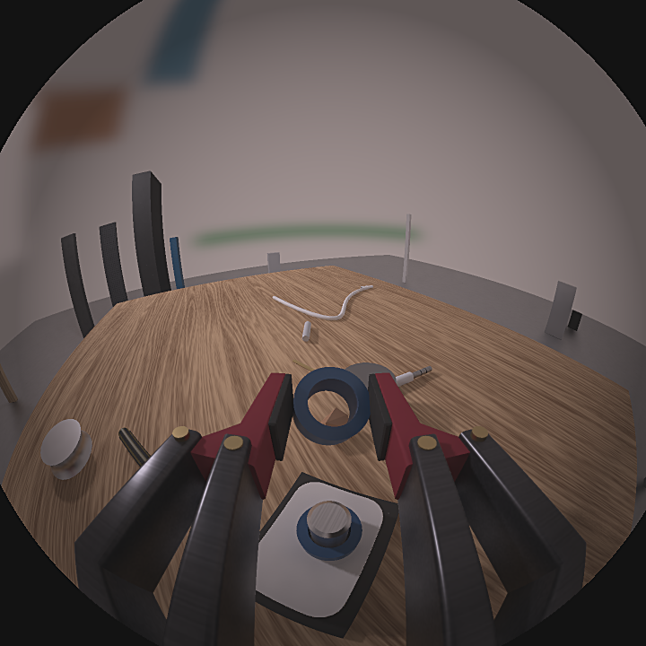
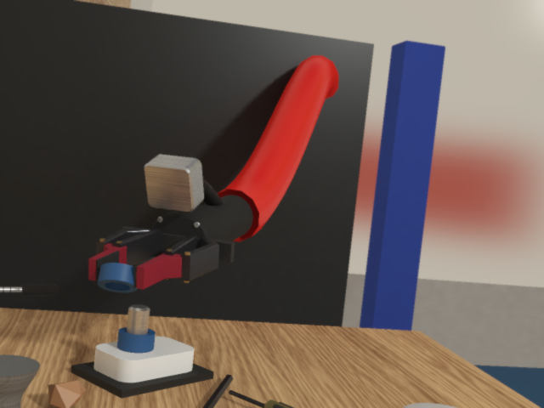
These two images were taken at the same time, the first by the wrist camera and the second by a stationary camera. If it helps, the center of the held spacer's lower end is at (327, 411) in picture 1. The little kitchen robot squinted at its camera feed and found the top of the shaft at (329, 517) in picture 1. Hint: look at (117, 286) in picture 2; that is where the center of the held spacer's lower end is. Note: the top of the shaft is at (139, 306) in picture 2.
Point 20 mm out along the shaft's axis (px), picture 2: (141, 281)
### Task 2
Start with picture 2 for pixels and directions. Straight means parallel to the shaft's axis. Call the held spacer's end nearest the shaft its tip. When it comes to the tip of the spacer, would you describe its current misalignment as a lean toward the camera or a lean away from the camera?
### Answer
Toward
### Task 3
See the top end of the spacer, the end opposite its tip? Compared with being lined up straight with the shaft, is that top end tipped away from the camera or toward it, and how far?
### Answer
Away from the camera, 29.0 degrees.
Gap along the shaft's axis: 21.0 mm
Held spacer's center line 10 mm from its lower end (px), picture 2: (119, 273)
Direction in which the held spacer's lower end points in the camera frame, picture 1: [-0.18, 0.62, 0.76]
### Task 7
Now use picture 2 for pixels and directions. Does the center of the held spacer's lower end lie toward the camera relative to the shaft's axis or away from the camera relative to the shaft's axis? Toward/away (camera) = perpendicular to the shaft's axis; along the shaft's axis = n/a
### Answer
Toward
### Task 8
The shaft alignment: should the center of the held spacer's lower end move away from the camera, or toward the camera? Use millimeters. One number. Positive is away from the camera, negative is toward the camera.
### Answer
33.7
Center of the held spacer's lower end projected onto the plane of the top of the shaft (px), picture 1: (327, 441)
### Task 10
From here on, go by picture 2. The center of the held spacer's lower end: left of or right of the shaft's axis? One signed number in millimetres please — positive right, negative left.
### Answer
-17.5
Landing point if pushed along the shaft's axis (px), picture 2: (114, 315)
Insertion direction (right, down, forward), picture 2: [-0.11, 0.99, 0.06]
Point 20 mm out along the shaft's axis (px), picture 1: (328, 499)
